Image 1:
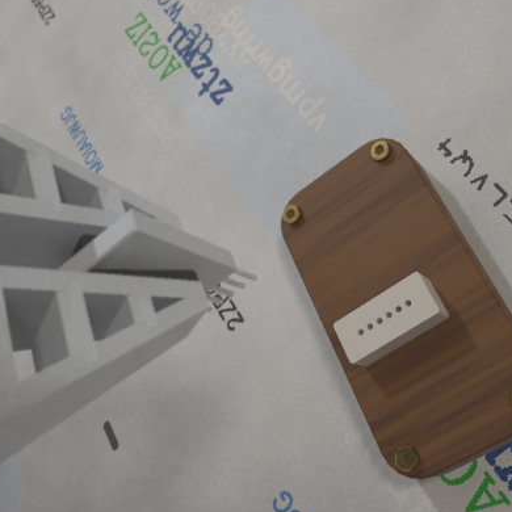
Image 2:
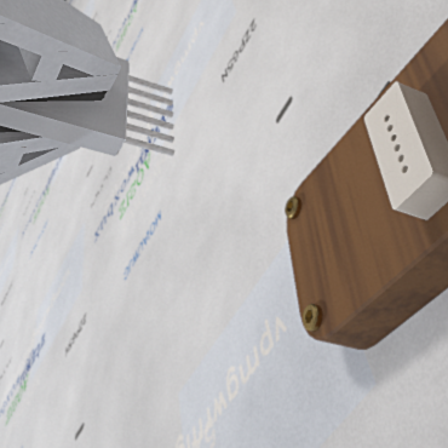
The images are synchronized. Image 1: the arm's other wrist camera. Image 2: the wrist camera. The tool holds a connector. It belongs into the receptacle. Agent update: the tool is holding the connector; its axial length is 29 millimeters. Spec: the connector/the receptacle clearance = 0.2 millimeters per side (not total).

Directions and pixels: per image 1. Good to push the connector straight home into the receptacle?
Not yet. Shift the connector 7 mm up in the image and 9 mm toward the camera. Then slide it straight in.
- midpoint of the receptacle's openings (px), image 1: [383, 318]
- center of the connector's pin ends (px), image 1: [226, 298]
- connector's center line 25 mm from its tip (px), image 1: [111, 260]
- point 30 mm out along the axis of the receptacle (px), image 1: [320, 291]
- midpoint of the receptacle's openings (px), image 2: [395, 142]
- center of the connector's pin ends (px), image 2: [172, 121]
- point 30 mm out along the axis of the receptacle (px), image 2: [250, 88]
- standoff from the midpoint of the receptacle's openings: 43 mm
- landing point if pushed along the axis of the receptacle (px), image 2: [402, 198]
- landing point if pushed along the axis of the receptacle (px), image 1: [339, 333]
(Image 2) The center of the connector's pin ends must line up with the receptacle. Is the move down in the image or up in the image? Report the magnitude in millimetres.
up, 9 mm
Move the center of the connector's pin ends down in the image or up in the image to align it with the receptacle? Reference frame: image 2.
up
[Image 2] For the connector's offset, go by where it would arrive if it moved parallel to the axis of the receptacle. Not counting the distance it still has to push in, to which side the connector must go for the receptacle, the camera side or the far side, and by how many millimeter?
To the far side, 7 mm.
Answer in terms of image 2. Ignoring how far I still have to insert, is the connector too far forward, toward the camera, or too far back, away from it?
It's too far forward.
